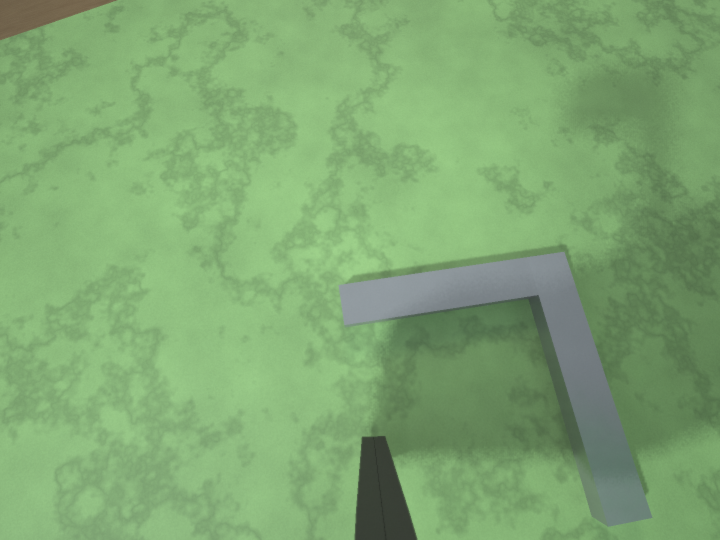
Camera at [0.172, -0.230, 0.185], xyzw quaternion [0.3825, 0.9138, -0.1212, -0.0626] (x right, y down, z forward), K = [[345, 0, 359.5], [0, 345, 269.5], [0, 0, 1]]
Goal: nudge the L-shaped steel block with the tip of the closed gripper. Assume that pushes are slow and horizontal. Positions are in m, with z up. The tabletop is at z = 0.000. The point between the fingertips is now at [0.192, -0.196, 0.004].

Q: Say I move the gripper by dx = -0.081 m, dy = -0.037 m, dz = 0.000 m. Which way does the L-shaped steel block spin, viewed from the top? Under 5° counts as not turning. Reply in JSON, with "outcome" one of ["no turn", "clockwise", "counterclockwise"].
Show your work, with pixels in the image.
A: The push goes from [373, 449] to [426, 278].
In the image, it goes mostly up.
The center of mass is at [512, 336].
The push's line passes left of the center of mass.
Pushing up, left of the center of mass, turns it clockwise.
Answer: {"outcome": "clockwise"}

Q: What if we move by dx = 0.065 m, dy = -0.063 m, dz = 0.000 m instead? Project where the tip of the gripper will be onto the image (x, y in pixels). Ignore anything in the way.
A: [179, 455]

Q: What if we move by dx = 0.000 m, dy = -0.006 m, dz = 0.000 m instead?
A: [364, 440]
